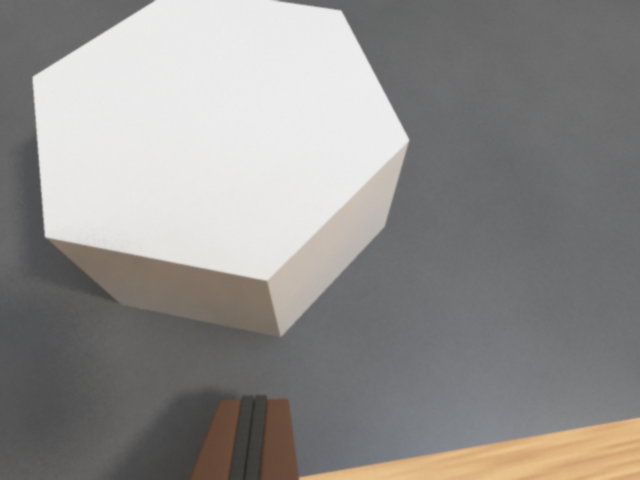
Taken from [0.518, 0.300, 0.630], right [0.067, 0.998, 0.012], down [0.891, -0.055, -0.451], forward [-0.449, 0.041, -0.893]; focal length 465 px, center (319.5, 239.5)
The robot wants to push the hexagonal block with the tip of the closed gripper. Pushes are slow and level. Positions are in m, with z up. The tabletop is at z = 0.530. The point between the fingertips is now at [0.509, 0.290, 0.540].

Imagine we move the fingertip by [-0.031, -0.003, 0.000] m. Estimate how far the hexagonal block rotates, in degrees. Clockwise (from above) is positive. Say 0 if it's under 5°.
0

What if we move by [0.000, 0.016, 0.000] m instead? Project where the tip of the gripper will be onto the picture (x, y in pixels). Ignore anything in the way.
[346, 417]

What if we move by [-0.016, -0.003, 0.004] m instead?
[236, 333]
